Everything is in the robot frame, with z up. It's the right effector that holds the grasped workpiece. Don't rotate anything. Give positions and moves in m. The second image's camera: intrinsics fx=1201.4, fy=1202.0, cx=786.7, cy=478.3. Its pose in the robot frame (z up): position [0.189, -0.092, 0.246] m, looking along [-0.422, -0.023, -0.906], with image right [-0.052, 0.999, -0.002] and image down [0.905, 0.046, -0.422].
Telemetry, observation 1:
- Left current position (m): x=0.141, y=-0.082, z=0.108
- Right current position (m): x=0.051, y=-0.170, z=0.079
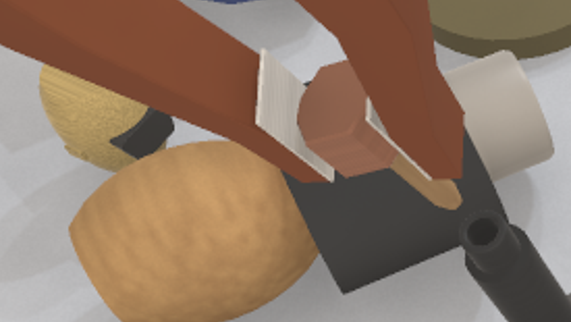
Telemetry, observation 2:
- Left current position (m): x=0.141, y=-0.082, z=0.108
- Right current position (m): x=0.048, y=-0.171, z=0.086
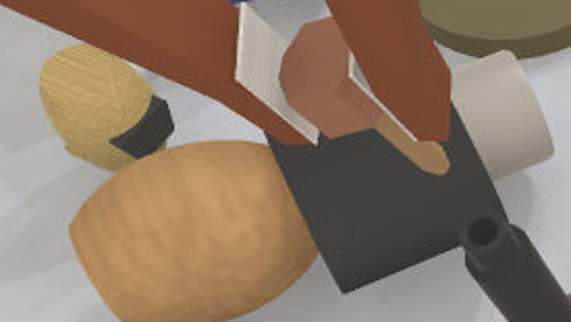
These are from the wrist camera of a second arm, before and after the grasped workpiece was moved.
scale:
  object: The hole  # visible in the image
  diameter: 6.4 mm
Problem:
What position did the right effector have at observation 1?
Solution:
x=0.051, y=-0.170, z=0.079
